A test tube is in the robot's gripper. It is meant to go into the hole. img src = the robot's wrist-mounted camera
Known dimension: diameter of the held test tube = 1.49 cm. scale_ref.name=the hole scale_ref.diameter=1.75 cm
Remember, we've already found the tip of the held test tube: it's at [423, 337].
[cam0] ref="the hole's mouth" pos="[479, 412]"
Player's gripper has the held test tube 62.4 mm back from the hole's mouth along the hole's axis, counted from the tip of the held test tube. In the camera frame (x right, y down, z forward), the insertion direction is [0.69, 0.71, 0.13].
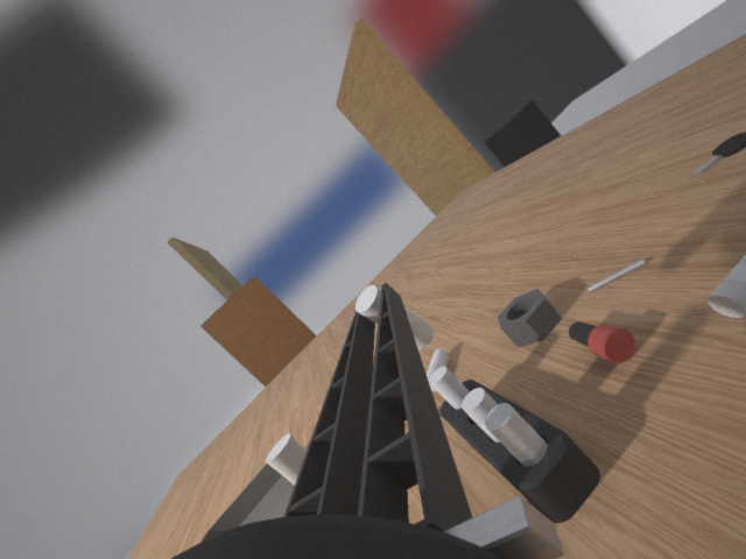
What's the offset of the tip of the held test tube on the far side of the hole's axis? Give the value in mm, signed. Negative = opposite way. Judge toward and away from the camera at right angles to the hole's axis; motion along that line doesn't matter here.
-17.6

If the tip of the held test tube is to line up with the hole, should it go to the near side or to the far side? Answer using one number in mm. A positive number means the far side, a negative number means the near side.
17.6

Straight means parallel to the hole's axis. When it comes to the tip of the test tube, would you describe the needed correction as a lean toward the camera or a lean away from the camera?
Toward

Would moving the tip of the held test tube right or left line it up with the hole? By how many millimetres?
Left, 6.9 mm

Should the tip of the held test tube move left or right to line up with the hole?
Left
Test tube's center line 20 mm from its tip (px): [397, 319]
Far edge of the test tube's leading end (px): [417, 332]
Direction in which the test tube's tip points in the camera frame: [0.72, 0.51, 0.48]
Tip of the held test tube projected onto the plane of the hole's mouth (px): [500, 416]
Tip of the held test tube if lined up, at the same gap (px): [407, 338]
